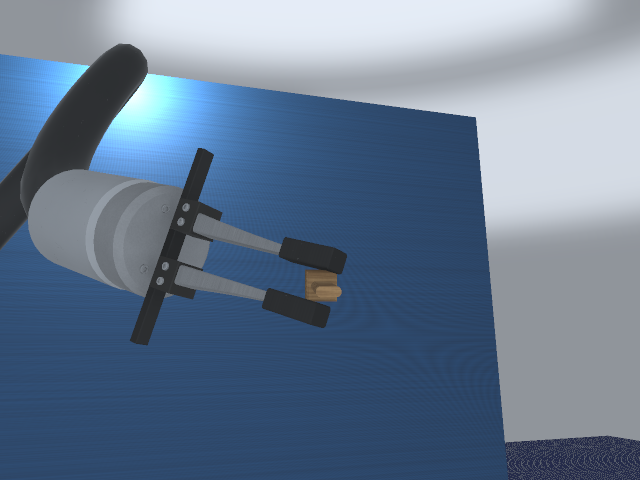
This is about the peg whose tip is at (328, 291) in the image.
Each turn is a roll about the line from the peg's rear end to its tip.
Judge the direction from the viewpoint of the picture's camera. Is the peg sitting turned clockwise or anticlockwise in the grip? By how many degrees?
anticlockwise, 17.9°
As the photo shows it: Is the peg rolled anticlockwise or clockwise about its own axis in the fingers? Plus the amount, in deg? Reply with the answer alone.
anticlockwise, 17.9°
